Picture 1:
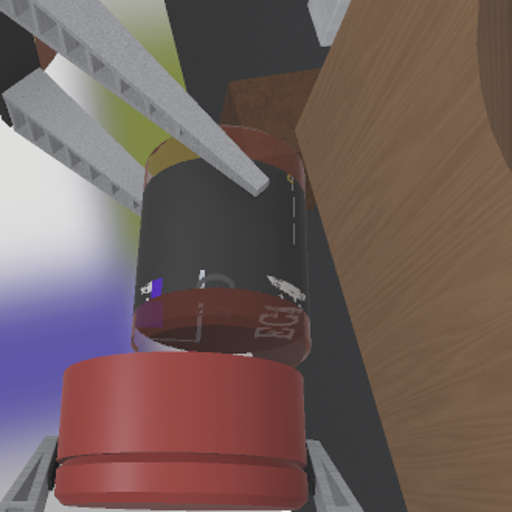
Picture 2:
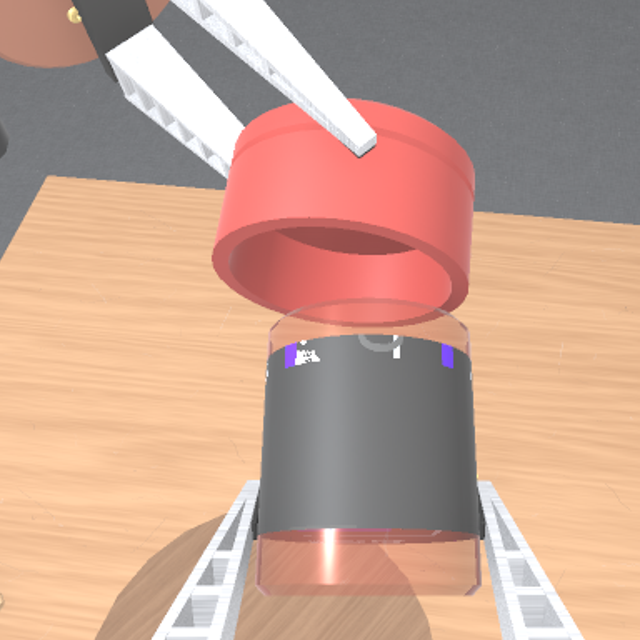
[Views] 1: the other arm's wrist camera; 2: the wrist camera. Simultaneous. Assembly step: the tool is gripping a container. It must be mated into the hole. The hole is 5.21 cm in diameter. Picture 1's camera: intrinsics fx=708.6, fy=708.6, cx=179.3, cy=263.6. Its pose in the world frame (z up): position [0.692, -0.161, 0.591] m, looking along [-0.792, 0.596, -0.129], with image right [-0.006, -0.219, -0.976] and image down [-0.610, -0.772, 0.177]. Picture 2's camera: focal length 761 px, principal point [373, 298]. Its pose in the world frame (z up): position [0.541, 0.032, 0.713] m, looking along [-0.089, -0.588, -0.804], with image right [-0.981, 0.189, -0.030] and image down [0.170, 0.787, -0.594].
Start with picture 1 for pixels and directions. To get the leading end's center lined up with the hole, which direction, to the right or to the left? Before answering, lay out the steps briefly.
Leading end at [219, 355], hole at [182, 379]
Gap along the axis ≈ 8.1 mm
Pushed straight in, it lands at [219, 385]
Its miss has a component of 37.0 px to the right
Scale that way ≈ 3.88 px/mm
Offset = 37.0 / 3.88 = 9.5 mm
Answer: Left
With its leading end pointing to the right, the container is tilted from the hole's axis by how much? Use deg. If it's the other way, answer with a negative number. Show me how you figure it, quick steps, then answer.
Leading end at [219, 355]
50 mm back along its center line: [223, 196]
If it were straight, that would be at [219, 187]
The difference has a component of 4.6 px to the right
At about 3.39 px/mm, that's 4.6 / 3.39 = 1.4 mm
Its rear end leans asin(1.4 / 50) = 2° that way, so its leading end points to the left
Answer: -2
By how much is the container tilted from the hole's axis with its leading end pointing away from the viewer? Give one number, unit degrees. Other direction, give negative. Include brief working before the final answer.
Leading end at [219, 355]
50 mm back along its center line: [223, 196]
If it were straight, that would be at [219, 187]
The difference has a component of 7.9 px away from the viewer
At about 1.52 px/mm, that's 7.9 / 1.52 = 5.2 mm
Its rear end leans asin(5.2 / 50) = 6° that way, so its leading end points toward the viewer
Answer: -6
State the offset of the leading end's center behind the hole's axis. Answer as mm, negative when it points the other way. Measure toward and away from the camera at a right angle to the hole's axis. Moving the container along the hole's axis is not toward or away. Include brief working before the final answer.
Picture 1: leading end at [219, 355], hole at [182, 379]
Picture 2: leading end at [369, 330], hole at [340, 280]
Let g be the gap along the axis, d the offset away from picture 1's camera, and s the offset to the right in picture 1
s ≈ 9.5 mm
In picture 1 it looks 6.4 mm out along the axis: 0.98 g - 0.2 d + 0.01 s = 6.4
In picture 2 it looks 8.5 mm across the axis (right is positive): 1.0 d + 0.06 s = 8.5
Solving: g = 8.1 mm, d = 7.9 mm
Answer: 7.9
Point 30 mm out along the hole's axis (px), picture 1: [184, 268]
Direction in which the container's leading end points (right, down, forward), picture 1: [-0.05, 0.89, -0.45]
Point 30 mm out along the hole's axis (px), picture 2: [323, 405]
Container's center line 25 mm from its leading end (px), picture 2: [368, 434]
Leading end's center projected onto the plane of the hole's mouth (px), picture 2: [372, 300]
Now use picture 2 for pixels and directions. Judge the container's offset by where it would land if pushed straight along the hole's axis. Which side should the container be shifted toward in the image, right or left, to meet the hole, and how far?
Left, 8.3 mm
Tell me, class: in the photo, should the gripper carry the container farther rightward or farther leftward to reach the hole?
It should carry it farther leftward.
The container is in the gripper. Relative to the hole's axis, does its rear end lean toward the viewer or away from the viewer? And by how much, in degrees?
1° away
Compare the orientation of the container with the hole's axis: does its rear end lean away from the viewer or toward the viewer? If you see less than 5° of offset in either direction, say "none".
none
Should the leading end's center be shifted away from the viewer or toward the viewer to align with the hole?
Toward
